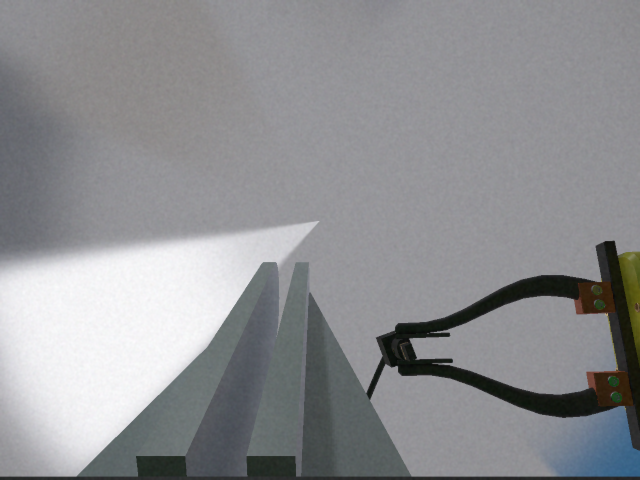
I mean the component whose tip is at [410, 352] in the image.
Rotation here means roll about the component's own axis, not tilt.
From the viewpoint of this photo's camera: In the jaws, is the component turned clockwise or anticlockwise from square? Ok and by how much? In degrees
anticlockwise, 18°
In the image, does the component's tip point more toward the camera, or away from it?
toward
